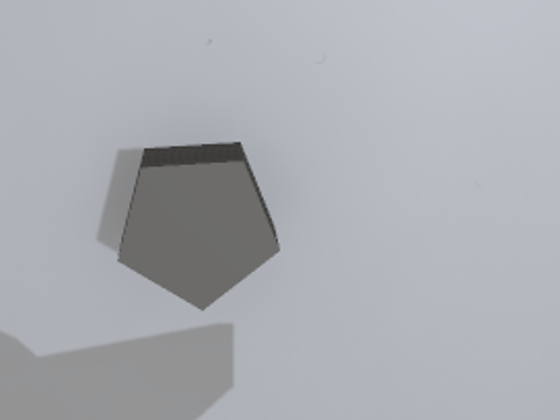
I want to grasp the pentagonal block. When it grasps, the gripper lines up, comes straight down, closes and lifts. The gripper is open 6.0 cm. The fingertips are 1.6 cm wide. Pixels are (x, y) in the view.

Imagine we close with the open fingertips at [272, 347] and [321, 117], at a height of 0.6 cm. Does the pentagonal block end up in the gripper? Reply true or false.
false
